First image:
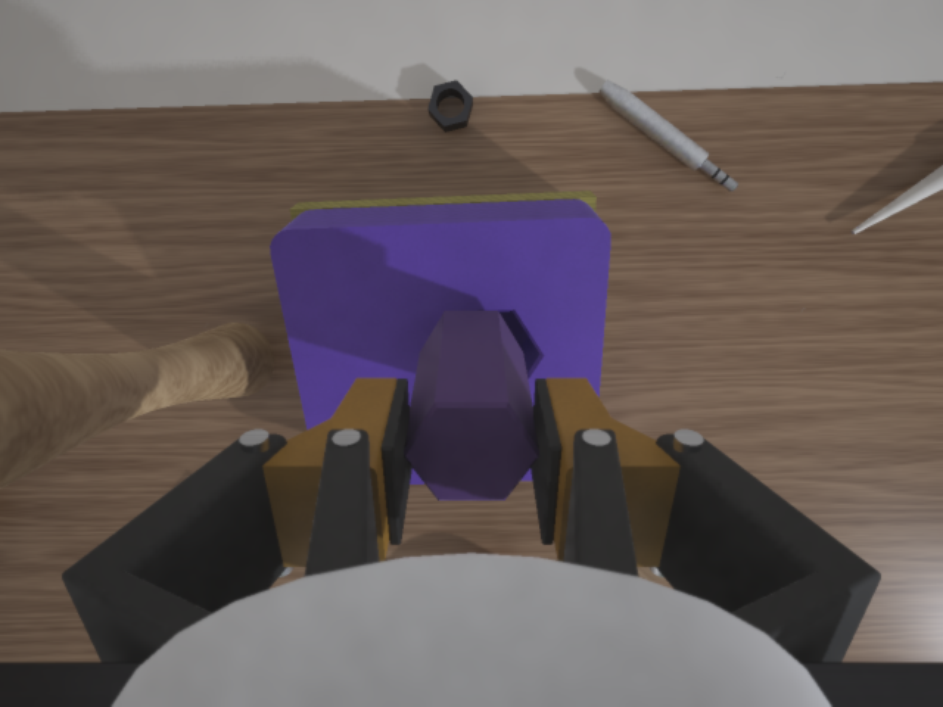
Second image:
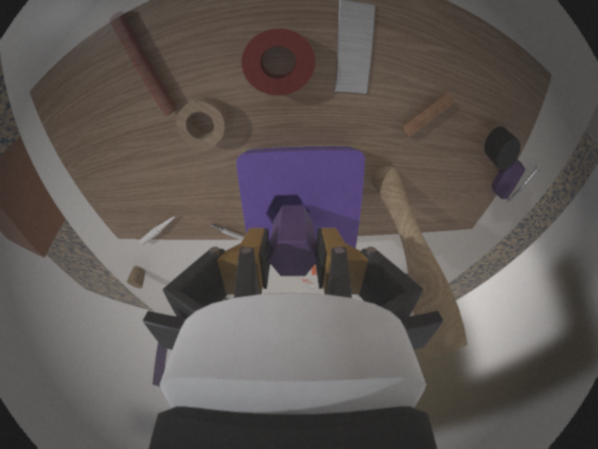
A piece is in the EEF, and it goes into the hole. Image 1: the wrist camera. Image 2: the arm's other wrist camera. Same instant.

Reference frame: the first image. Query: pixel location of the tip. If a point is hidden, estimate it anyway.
[471, 350]
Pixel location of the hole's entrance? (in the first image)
[485, 357]
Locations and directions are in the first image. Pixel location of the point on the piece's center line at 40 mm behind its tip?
[471, 439]
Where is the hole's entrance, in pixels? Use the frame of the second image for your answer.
[287, 213]
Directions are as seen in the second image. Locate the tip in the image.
[292, 220]
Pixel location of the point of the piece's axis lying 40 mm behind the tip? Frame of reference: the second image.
[292, 254]
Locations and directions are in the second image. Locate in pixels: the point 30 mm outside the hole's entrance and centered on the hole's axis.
[286, 235]
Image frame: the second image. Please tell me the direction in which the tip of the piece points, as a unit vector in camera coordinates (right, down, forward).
[0.00, -0.45, 0.89]
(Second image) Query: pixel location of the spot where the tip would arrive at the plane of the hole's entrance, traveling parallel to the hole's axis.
[292, 218]
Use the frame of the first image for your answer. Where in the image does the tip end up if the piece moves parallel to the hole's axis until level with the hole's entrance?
[471, 344]
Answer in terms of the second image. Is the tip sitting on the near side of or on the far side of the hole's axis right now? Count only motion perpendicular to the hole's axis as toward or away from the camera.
far side
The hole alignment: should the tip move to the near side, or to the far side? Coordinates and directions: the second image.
near side
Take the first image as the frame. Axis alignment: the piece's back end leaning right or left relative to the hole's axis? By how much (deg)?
0°
